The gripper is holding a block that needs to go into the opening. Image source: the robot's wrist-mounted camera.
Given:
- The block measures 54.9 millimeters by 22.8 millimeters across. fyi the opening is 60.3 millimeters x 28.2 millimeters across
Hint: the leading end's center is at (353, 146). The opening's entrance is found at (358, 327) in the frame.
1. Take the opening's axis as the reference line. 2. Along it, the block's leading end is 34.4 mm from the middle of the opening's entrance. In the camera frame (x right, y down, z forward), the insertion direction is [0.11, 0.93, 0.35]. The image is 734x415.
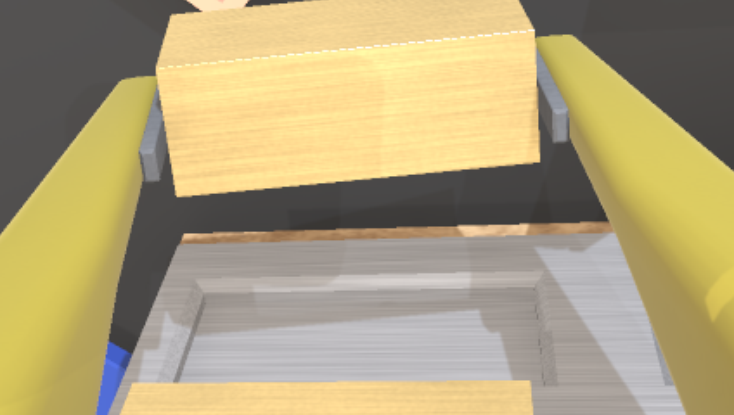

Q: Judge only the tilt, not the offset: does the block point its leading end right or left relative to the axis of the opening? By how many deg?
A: 0°
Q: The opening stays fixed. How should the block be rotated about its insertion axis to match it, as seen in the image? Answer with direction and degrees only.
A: clockwise 7 degrees
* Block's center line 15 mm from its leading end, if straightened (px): (345, 59)
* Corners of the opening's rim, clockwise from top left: (202, 284), (533, 277), (544, 378), (167, 381)
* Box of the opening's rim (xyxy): [167, 277, 544, 381]
